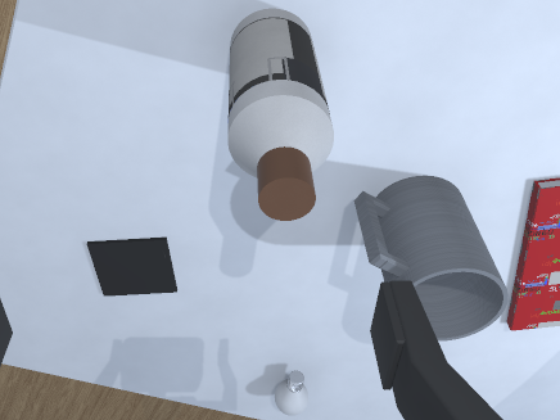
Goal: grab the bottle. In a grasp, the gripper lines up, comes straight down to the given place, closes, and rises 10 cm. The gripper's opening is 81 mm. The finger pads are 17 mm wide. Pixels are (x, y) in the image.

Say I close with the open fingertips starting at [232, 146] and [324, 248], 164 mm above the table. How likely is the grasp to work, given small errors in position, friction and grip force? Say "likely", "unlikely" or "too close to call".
too close to call
